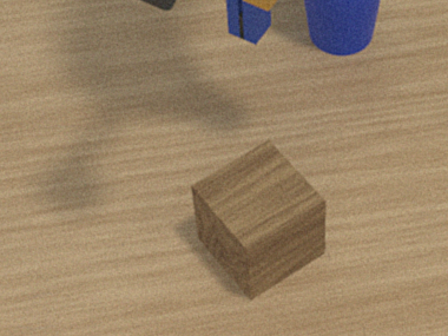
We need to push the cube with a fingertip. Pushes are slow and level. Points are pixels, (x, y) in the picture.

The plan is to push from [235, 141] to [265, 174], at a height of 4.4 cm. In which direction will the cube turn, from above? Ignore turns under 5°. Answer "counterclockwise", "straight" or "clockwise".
clockwise
